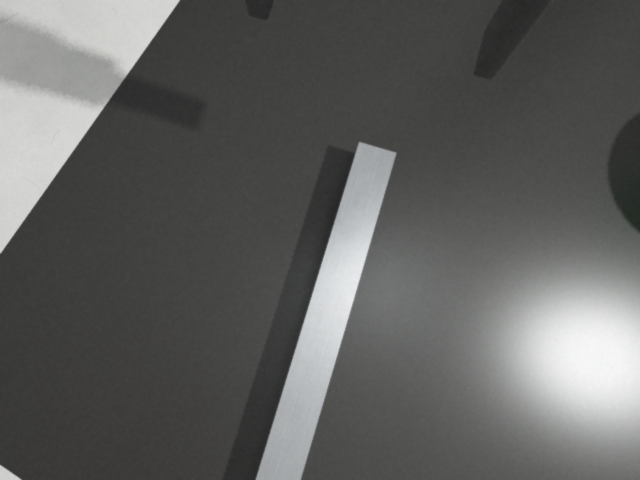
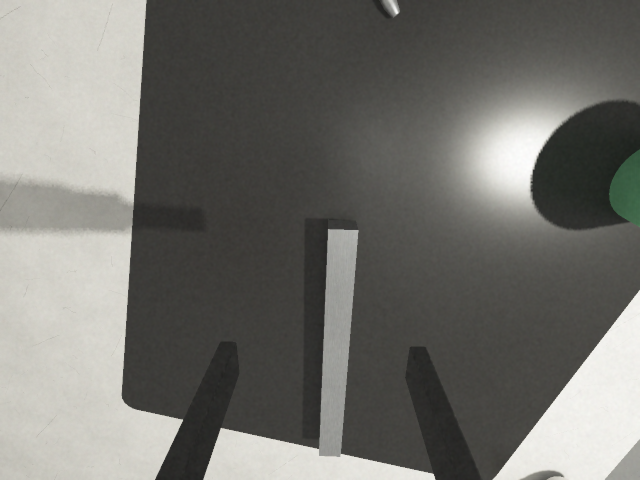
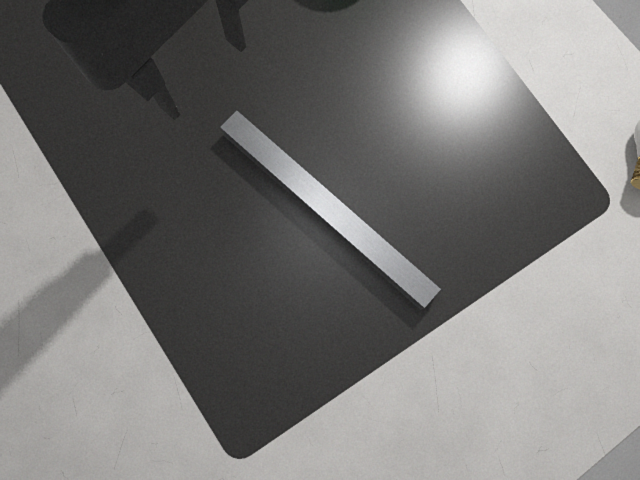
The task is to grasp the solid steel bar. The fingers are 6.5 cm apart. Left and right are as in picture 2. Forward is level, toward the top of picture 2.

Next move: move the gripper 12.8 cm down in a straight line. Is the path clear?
Yes
